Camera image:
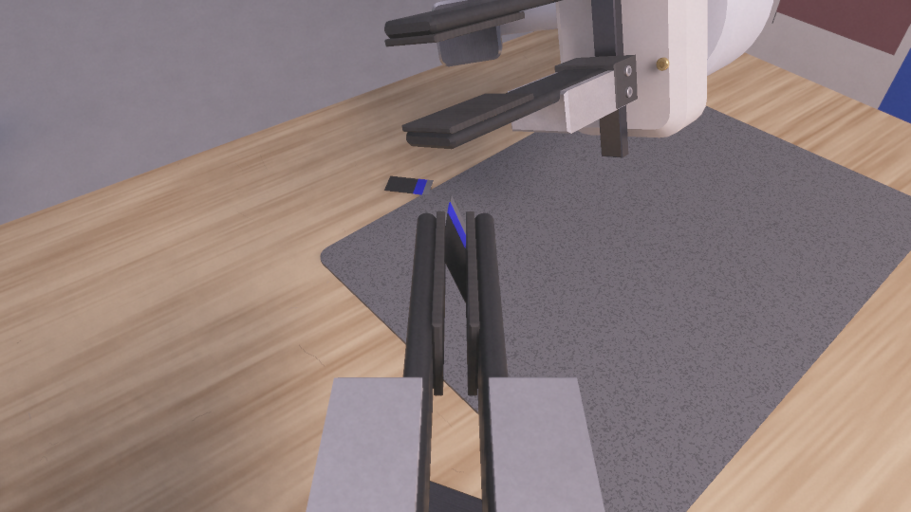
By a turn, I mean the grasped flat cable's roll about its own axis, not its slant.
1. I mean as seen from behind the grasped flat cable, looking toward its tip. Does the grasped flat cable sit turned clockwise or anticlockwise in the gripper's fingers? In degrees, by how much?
Anticlockwise, 23°

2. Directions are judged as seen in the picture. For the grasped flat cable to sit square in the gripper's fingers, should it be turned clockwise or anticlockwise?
Clockwise

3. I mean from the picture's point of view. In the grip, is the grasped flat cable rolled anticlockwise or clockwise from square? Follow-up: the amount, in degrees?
Anticlockwise, 23°

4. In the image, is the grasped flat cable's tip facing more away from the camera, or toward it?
Away

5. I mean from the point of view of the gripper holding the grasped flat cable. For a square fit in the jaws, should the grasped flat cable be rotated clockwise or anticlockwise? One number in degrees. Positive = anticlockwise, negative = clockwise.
-23
